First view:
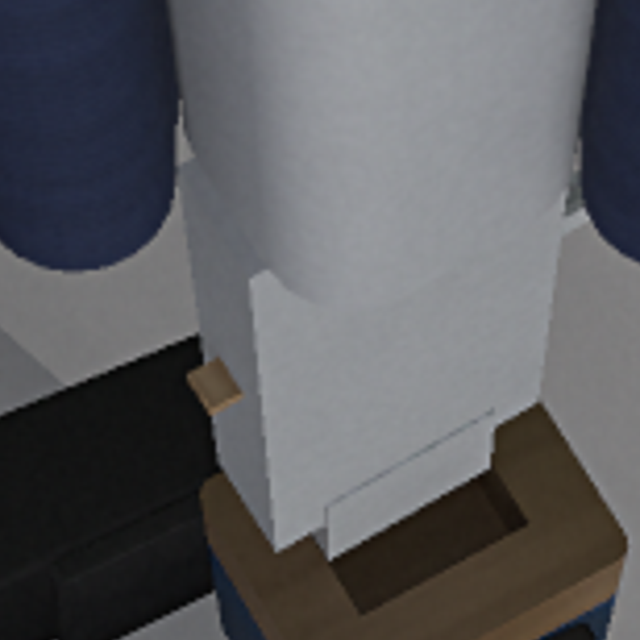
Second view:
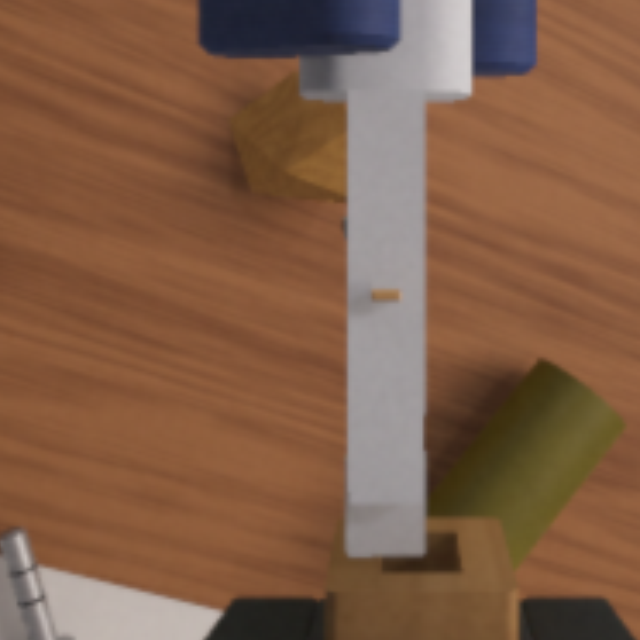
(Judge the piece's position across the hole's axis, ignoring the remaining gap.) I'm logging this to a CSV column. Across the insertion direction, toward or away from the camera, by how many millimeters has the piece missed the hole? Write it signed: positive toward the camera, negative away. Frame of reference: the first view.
-2.5

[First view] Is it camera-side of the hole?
No.

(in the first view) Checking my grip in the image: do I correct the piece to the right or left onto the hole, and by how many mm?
Right, 2.1 mm

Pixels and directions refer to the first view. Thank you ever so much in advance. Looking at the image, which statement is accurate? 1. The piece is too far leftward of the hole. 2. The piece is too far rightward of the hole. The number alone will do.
1
